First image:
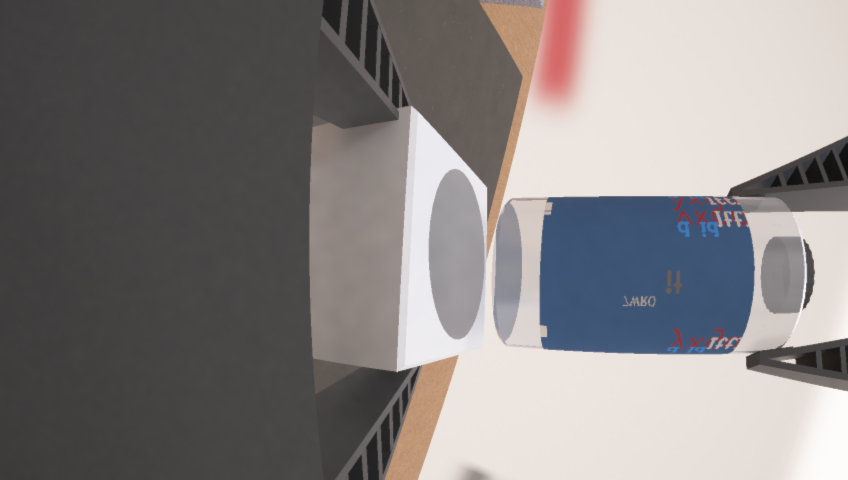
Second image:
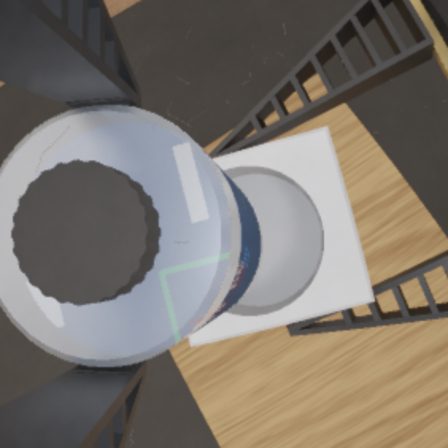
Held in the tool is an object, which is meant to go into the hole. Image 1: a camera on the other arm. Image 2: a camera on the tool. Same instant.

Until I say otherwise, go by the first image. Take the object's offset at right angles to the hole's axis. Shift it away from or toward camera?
Toward
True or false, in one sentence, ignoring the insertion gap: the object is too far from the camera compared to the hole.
True, it is too far from the camera.
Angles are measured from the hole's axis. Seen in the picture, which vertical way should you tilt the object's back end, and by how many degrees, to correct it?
Up, 2°
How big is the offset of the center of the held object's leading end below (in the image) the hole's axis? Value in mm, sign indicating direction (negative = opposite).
7.2
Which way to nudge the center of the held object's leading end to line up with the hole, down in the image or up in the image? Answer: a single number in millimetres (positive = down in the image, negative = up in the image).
-7.2
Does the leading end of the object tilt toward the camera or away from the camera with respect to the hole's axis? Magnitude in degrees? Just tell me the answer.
Away, 1 degree
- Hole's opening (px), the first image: x=462, y=254
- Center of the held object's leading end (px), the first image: x=509, y=272
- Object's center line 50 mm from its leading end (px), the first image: x=631, y=274
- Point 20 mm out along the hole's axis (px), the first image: x=515, y=253
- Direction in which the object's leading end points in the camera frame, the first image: [-0.91, 0.00, 0.42]
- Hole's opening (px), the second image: x=248, y=241
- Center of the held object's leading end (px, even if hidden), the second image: x=188, y=245
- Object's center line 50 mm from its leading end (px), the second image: x=159, y=241
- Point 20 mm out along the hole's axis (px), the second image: x=244, y=241
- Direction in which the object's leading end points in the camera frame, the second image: [0.25, 0.05, 0.97]
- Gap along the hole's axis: 13.1 mm
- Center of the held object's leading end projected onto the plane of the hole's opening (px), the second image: x=194, y=244
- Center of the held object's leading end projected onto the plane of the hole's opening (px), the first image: x=479, y=272
